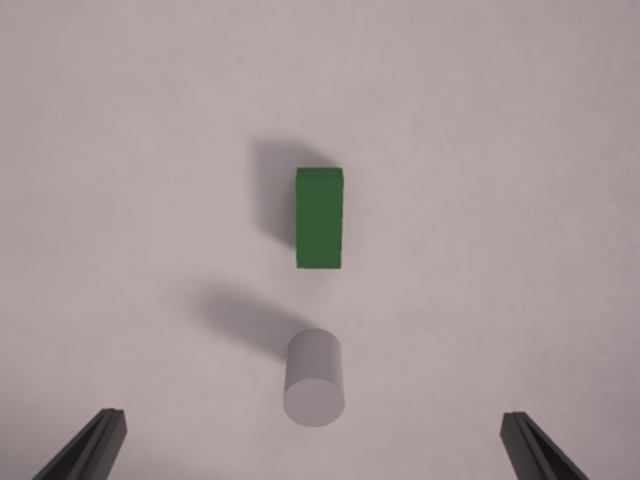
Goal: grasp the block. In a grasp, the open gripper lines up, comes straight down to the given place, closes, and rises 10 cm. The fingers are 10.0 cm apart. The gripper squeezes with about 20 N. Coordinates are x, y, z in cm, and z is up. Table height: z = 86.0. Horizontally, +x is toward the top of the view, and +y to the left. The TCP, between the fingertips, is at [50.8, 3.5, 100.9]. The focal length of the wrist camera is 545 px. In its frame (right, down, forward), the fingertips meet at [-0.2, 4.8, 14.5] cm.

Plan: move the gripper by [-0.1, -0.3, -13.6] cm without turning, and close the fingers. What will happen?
It's held firmly, and lifts cleanly.

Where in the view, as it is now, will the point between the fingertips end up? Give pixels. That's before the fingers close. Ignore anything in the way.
[323, 226]

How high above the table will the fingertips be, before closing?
1.3 cm

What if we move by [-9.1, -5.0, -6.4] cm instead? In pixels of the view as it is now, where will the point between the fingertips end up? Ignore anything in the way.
[429, 476]

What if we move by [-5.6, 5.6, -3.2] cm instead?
[162, 477]
